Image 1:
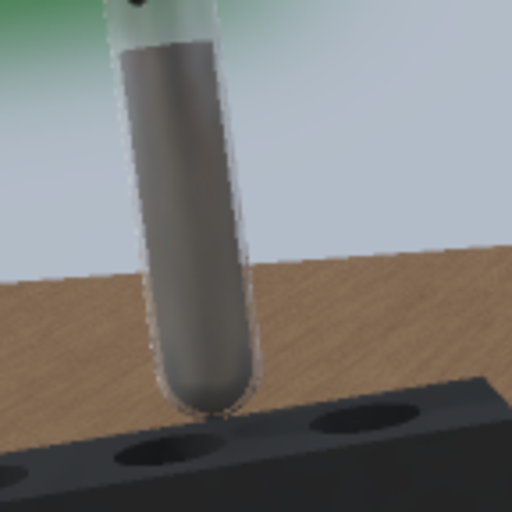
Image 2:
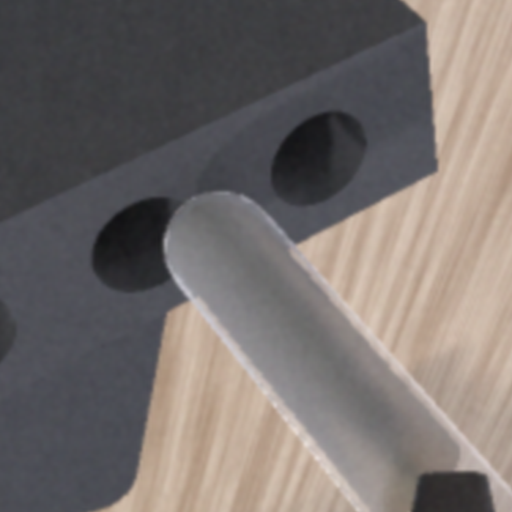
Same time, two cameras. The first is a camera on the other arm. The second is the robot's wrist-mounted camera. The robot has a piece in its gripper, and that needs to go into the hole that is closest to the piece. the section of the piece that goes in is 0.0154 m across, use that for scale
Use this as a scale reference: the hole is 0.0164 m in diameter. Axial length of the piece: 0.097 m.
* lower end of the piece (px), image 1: x=215, y=416
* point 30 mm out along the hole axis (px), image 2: x=250, y=383
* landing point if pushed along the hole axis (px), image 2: x=185, y=204
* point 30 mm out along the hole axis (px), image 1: x=137, y=245
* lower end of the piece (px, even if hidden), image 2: x=195, y=216
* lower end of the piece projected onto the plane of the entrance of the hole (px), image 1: x=218, y=435
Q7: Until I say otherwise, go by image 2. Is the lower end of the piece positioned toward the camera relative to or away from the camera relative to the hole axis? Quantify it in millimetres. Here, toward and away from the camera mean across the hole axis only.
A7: toward, 1.9 mm
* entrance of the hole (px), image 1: x=170, y=449
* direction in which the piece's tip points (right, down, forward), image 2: [-0.59, -0.67, 0.45]
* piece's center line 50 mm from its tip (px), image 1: x=169, y=73
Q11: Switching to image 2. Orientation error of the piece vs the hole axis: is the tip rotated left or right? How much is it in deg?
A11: left, 1°
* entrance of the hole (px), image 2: x=146, y=245
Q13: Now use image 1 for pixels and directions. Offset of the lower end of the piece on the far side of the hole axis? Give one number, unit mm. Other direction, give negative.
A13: 3.8
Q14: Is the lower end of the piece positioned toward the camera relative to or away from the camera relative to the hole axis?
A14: away
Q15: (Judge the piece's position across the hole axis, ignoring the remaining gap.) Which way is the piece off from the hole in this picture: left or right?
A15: right
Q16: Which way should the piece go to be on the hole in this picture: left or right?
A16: left
